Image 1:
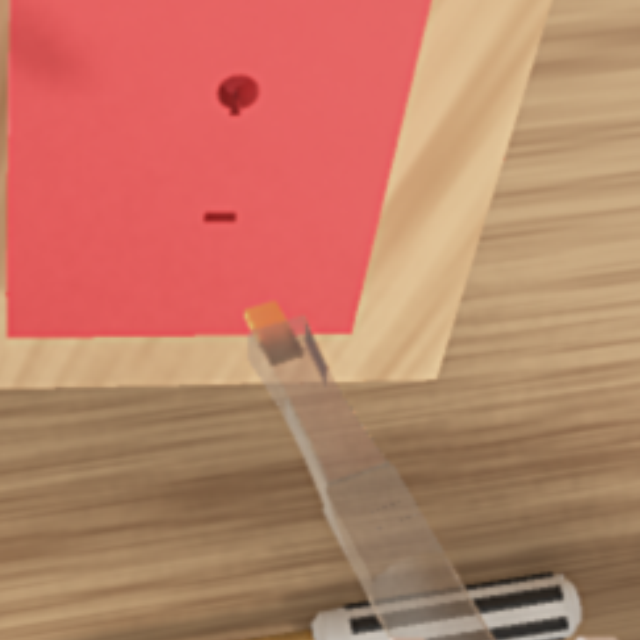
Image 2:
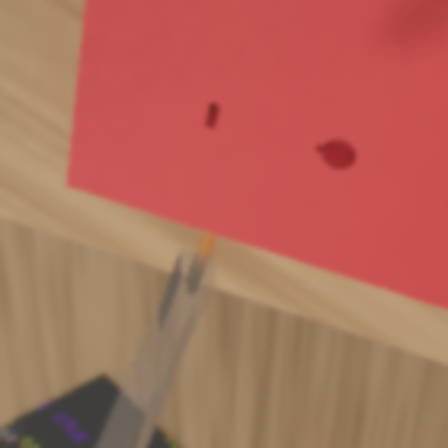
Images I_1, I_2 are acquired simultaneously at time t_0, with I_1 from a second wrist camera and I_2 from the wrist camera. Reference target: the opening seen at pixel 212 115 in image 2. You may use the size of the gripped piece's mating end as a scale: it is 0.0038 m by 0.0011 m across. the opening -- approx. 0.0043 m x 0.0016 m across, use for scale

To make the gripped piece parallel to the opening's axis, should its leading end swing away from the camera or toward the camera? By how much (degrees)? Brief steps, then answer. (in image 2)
Leading end at (210, 239)
30 mm back along its center line: (130, 427)
If it were straight, that would be at (135, 395)
The difference has a component of 35.8 px away from the camera
At about 5.3 px/mm, that's 35.8 / 5.3 = 6.8 mm
Its rear end leans asin(6.8 / 30) = 13° that way, so its leading end points toward the camera
Answer: 13 deg away
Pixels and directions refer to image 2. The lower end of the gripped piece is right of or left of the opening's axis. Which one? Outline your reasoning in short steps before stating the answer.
Leading end at (210, 239), opening at (212, 115)
Gap along the axis ≈ 24.4 mm
Pushed straight in, it lands at (260, 133)
Its miss has a component of 51.4 px right
Scale that way ≈ 6.98 px/mm
Offset = 51.4 / 6.98 = 7.4 mm
Answer: right
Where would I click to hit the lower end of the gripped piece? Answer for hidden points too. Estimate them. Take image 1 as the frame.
(259, 308)
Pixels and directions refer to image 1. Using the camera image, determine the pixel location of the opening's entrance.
(220, 217)
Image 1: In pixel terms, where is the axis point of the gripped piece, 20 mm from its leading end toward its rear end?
(334, 444)
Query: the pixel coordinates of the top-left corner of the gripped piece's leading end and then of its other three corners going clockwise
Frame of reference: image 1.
(243, 309), (276, 300), (276, 307), (243, 316)
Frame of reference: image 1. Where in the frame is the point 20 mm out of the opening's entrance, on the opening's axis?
(241, 329)
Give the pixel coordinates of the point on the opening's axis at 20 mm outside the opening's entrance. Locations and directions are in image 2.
(168, 199)
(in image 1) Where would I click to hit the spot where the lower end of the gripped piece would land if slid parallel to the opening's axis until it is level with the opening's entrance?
(230, 170)
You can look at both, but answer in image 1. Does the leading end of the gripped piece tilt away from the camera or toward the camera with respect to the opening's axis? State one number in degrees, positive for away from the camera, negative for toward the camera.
-4
